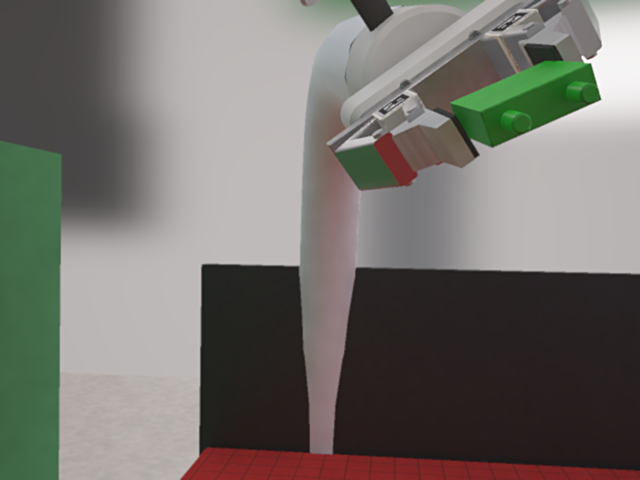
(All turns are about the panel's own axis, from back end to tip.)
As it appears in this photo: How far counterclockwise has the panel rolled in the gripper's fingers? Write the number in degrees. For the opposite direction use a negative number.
-12
